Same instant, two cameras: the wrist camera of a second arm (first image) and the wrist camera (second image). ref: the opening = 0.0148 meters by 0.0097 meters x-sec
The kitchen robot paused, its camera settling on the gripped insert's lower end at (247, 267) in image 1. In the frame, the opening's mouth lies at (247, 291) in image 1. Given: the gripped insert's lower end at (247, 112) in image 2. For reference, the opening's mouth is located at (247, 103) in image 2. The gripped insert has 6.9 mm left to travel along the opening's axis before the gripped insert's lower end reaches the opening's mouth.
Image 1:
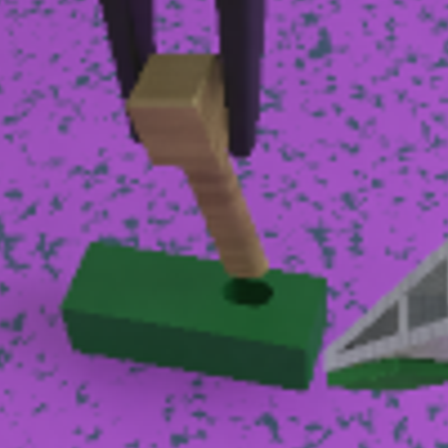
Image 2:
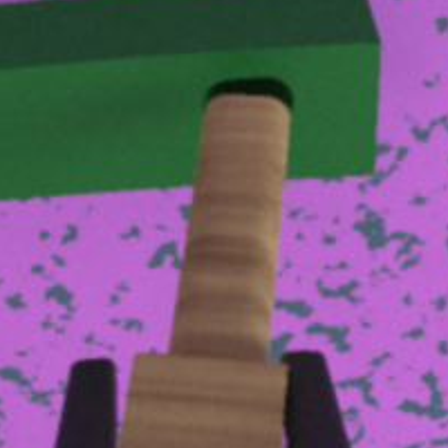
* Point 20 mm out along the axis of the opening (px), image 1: (242, 245)
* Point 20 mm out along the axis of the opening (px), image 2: (257, 181)
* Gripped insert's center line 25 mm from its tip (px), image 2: (233, 231)
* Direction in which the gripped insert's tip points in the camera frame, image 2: [0.14, -0.81, 0.56]
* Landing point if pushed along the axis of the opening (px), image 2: (244, 86)
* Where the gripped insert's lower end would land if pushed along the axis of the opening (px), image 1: (248, 283)
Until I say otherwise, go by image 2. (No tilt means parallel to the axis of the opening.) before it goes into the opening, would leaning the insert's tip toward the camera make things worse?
yes
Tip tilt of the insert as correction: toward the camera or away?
As correction, the tip should be tilted 5° away from the camera.
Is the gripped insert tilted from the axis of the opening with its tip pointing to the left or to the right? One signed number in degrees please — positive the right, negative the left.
9
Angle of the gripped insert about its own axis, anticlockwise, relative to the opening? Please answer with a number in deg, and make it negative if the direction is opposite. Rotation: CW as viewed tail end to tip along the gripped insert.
-2
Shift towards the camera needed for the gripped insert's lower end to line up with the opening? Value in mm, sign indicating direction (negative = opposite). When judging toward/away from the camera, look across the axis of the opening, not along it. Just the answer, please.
-3
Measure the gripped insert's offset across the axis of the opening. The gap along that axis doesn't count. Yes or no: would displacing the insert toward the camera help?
No
